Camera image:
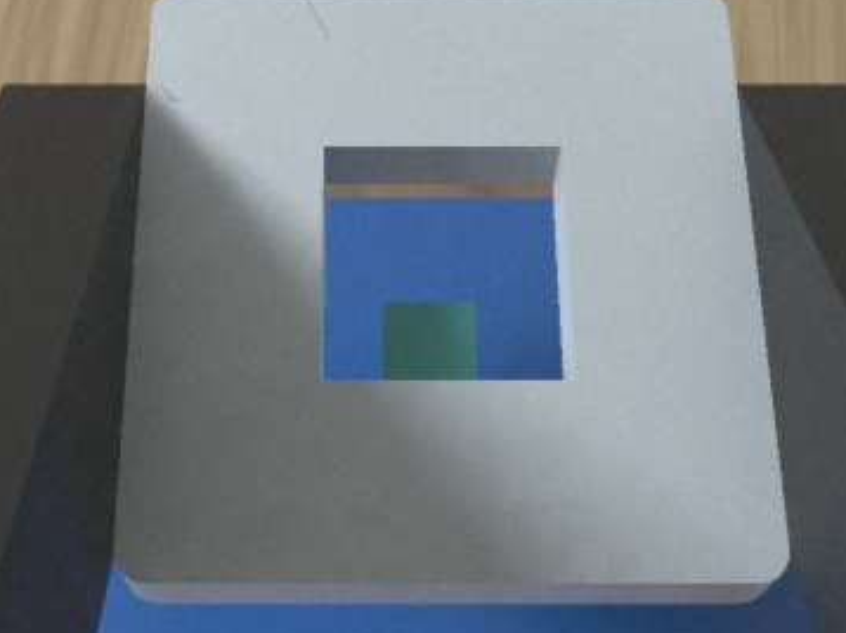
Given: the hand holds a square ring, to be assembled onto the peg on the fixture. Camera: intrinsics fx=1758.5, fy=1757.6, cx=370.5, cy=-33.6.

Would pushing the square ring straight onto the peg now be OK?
Yes. It's lined up and straight, so guide it straight on.
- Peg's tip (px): [429, 347]
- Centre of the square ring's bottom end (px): [441, 293]
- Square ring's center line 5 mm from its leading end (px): [443, 271]
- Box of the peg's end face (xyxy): [382, 302, 477, 393]
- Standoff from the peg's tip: 3 mm
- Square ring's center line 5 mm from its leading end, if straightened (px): [443, 271]
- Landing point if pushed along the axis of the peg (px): [440, 304]
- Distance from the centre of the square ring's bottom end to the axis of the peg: 4 mm
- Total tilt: 0 deg
